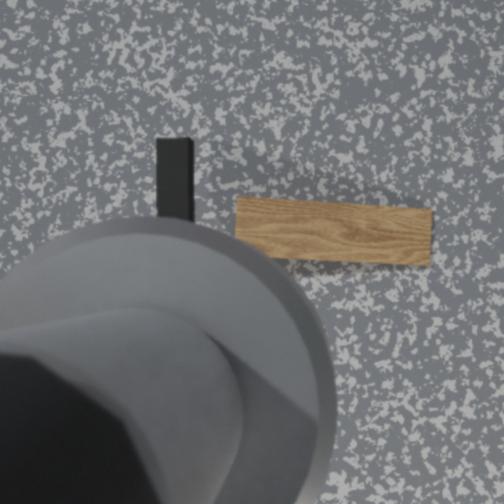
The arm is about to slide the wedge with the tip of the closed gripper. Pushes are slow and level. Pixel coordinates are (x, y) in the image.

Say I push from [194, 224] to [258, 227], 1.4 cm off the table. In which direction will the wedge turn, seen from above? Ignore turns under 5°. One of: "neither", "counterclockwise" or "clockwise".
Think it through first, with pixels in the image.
In the image, it goes mostly right.
The center of mass is at [310, 230].
The push's line passes through the center of mass.
Pushing right, through the center of mass, slides it with almost no turn.
Answer: neither
